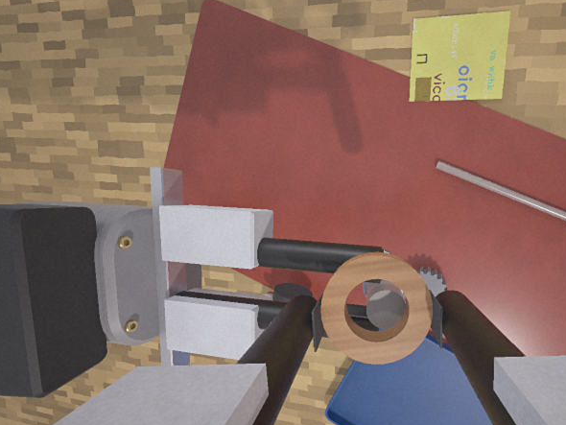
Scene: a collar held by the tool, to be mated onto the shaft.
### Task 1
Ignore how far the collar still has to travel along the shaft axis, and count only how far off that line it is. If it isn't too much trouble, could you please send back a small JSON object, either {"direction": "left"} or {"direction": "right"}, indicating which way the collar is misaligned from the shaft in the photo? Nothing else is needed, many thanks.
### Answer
{"direction": "left"}
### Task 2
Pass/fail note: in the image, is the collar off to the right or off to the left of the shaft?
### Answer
Off to the left
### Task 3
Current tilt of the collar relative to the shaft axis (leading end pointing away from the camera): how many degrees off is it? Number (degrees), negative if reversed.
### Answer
1
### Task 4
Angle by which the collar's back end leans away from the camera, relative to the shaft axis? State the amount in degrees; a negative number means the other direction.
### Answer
-1
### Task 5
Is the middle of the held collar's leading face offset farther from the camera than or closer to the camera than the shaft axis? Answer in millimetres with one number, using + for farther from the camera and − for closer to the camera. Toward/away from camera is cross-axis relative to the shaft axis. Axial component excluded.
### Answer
-3.3
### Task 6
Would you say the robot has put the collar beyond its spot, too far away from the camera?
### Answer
No
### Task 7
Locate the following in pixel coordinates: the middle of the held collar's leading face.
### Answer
[376, 302]
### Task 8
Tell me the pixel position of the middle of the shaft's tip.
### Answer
[386, 309]
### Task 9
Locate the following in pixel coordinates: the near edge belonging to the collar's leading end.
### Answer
[371, 252]
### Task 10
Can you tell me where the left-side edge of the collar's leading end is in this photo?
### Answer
[325, 306]
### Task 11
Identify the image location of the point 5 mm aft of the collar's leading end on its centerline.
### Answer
[376, 306]
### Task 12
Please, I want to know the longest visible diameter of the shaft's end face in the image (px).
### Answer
40 px
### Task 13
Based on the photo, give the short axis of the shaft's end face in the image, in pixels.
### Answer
39 px
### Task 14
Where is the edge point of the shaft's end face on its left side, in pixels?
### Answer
[366, 311]
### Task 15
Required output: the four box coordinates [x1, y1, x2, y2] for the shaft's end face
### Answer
[366, 290, 406, 329]
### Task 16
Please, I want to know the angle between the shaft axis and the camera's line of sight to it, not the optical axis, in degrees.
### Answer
19 deg
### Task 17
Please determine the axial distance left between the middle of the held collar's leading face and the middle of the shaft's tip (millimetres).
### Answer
1.1 mm
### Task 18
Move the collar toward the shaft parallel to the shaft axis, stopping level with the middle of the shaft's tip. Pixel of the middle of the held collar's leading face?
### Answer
[376, 301]
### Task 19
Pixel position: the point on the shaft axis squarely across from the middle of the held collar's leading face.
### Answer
[386, 311]
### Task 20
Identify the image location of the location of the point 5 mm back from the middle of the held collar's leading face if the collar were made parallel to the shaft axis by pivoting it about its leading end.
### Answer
[376, 307]
